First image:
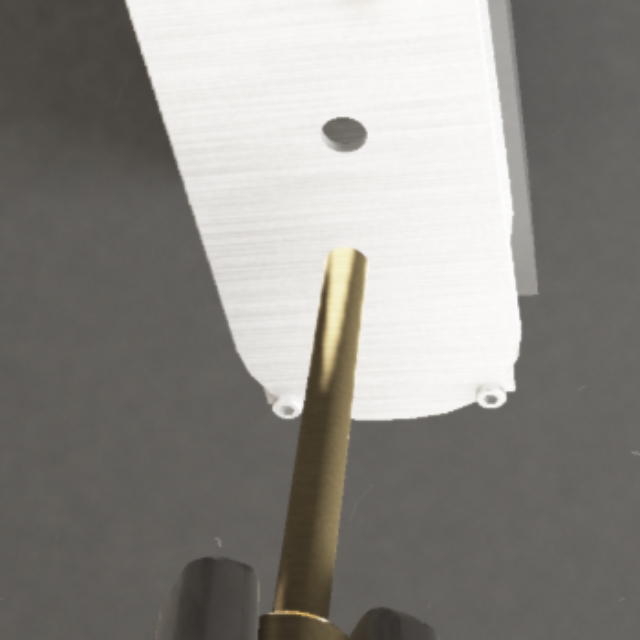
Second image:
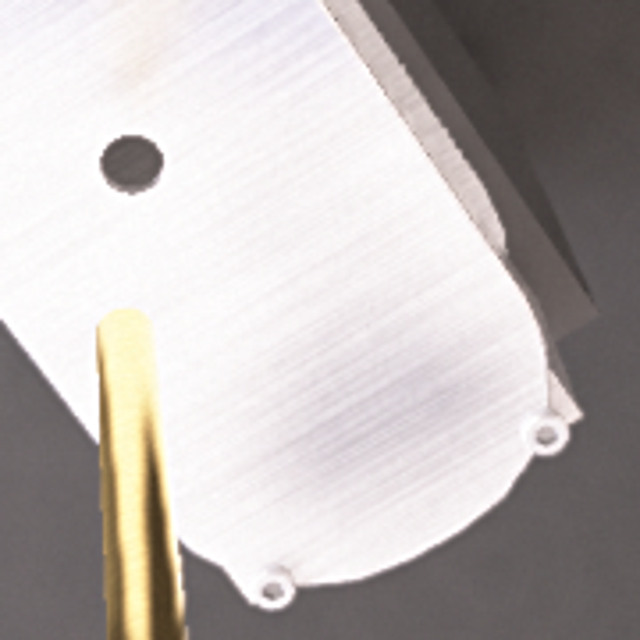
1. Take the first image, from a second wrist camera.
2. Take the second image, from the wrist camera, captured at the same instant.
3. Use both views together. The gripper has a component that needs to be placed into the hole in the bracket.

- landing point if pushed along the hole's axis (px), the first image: (356, 118)
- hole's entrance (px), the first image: (343, 134)
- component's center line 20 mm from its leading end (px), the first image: (328, 403)
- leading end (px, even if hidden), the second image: (125, 330)

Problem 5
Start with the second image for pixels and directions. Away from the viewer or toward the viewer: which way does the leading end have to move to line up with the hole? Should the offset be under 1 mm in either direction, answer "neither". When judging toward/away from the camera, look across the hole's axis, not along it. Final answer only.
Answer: toward

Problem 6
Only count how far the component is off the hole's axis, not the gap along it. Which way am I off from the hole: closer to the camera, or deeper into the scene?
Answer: Deeper into the scene.
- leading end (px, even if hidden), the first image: (347, 259)
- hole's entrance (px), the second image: (132, 164)
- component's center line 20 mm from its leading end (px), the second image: (135, 474)
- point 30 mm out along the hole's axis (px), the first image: (329, 315)
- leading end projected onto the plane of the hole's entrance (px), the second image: (129, 197)
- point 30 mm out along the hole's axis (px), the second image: (127, 329)
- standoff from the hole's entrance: 24.3 mm
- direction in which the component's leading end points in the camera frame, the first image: [0.12, -0.59, 0.80]
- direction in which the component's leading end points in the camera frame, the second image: [-0.05, -0.29, 0.96]
